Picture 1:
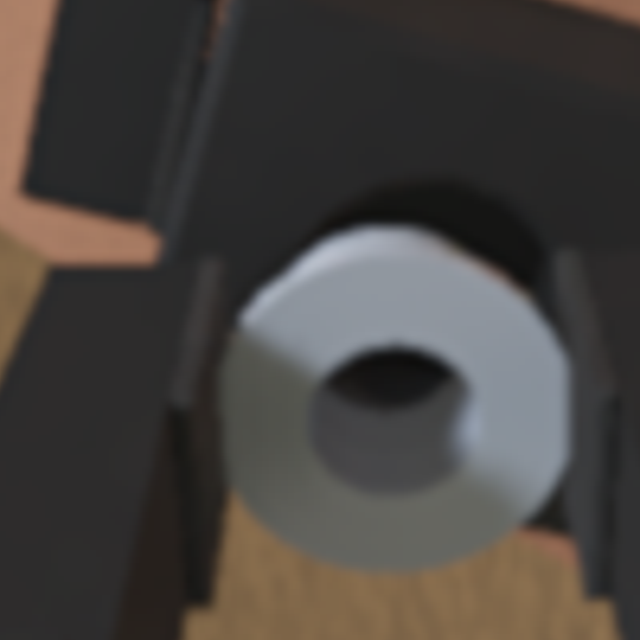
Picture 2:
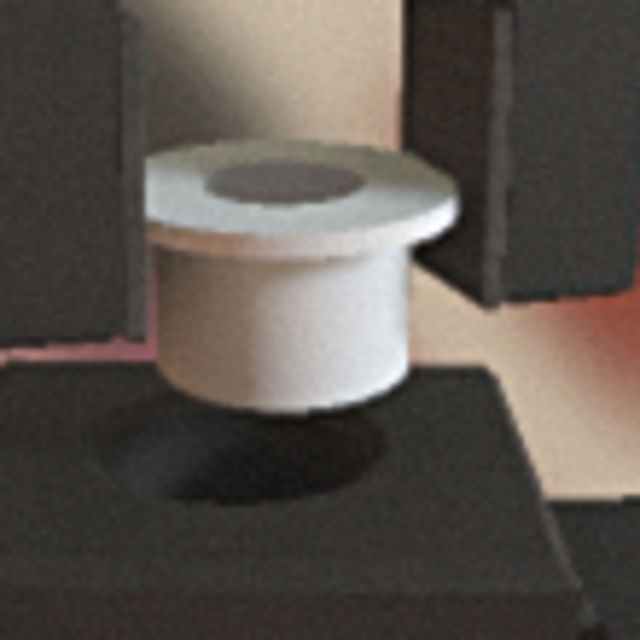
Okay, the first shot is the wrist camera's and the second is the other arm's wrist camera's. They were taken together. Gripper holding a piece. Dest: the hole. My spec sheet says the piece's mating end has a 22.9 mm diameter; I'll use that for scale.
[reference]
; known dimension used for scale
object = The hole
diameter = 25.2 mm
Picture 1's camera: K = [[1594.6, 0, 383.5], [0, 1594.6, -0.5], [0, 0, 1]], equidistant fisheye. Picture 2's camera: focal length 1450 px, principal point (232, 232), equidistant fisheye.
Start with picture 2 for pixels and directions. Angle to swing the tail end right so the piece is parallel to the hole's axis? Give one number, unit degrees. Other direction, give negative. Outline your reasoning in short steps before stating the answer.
Leading end at (282, 358)
10 mm back along its center line: (282, 254)
If it were straight, that would be at (283, 252)
The difference has a component of 1.2 px left
At about 11.15 px/mm, that's 1.2 / 11.15 = 0.1 mm
Its tail end leans asin(0.1 / 10) = 1° that way, so its leading end points right
Answer: 1
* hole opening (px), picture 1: (431, 308)
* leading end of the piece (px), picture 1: (386, 342)
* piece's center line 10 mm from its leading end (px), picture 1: (390, 387)
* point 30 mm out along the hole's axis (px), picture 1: (443, 466)
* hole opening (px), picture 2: (234, 440)
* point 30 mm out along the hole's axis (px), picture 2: (234, 120)
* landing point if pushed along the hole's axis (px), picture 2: (281, 437)
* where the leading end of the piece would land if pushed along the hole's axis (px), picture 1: (386, 306)
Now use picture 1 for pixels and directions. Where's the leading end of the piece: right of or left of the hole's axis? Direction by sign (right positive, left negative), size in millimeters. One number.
-4.5
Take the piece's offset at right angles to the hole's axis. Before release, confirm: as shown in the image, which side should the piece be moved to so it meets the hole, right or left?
Right
